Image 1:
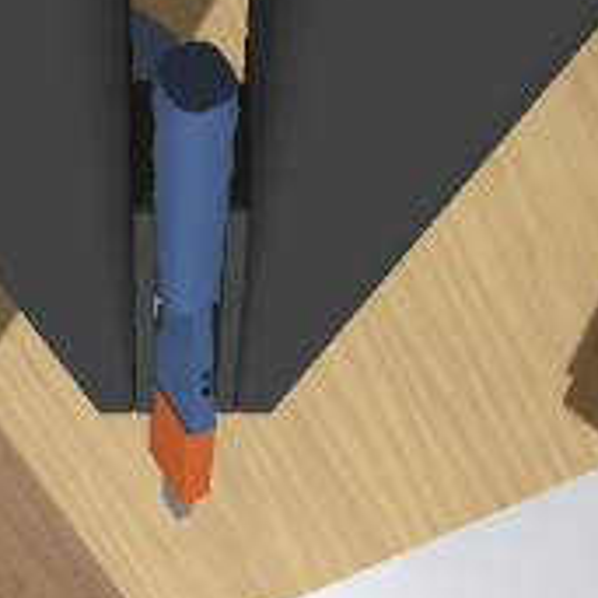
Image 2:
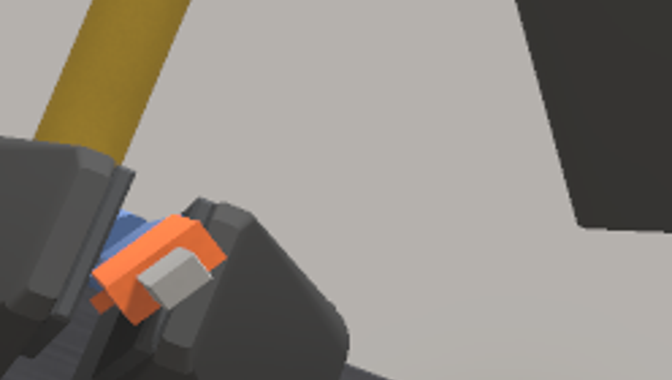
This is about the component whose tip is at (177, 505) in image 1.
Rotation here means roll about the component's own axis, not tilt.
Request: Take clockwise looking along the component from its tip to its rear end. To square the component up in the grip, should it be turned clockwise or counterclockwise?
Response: counterclockwise
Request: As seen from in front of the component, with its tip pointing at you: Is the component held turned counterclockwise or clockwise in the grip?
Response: clockwise
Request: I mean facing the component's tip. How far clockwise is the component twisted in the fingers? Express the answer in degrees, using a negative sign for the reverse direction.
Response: +30
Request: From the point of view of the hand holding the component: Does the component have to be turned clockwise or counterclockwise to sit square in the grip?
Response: clockwise
